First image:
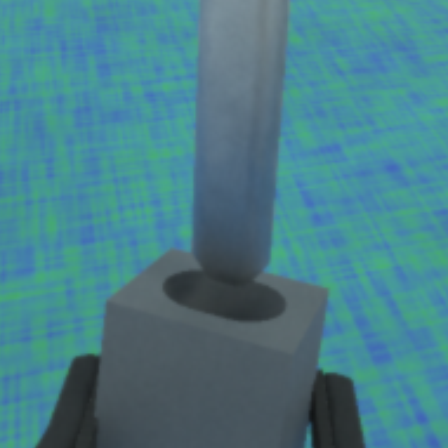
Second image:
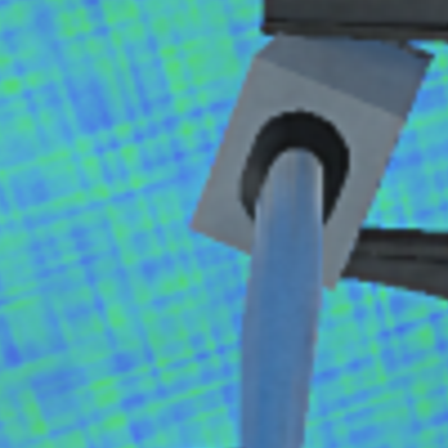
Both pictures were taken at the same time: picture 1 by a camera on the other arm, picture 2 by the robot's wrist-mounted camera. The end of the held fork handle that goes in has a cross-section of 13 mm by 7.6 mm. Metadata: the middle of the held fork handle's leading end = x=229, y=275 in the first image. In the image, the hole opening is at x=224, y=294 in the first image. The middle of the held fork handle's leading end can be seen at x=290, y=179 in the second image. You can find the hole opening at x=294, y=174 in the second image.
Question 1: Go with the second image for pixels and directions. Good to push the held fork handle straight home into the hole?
Not yet. Swing the held fork handle's back end 10° left and 4° toward the top of the picture, pivoting on its leading end. Twist it 2° counterclockwise, as seen from its back end. Then slide it straight in.

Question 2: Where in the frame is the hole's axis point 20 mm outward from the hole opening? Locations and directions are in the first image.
x=239, y=175

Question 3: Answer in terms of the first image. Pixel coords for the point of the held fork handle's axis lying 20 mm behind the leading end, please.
x=235, y=163

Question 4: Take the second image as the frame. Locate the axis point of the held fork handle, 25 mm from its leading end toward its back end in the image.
x=285, y=254

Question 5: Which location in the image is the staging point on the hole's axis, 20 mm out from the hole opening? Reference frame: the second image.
x=264, y=220

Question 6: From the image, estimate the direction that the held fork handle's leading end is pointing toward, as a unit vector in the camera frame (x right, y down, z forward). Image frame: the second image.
[-0.02, -0.27, 0.96]

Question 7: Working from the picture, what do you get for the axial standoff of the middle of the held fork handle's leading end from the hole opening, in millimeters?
3.4

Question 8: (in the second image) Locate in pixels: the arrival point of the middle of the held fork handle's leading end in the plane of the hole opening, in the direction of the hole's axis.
x=294, y=172

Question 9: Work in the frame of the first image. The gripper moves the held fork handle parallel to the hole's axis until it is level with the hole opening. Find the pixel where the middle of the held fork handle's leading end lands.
x=226, y=294

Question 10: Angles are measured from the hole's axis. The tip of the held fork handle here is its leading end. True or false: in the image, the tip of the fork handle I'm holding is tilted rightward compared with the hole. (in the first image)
True

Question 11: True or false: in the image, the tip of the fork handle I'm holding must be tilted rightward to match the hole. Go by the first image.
False

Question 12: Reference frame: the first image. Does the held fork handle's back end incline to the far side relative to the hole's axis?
no
